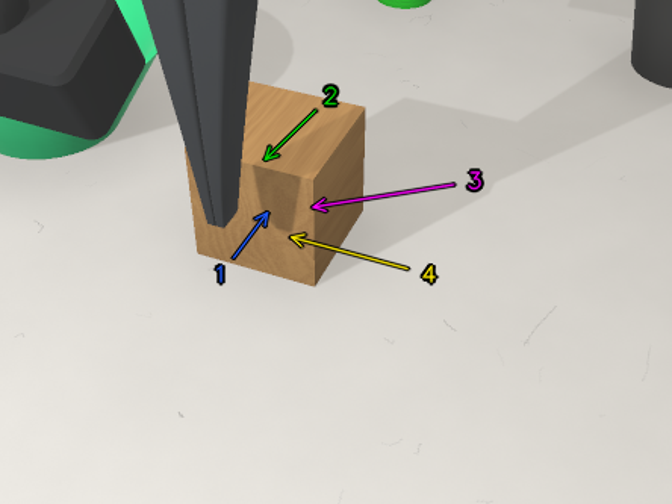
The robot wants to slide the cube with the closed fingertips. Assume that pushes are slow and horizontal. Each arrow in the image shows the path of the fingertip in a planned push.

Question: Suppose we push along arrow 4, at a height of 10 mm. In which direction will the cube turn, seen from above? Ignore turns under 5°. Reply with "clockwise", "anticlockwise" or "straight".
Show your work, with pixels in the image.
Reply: The push goes from [408, 268] to [291, 237].
In the image, it goes mostly left.
The center of mass is at [280, 181]. Projected to the push's height, it's at [281, 214].
The push's line passes below the center of mass.
Pushing left, below the center of mass, turns it clockwise.
Answer: clockwise
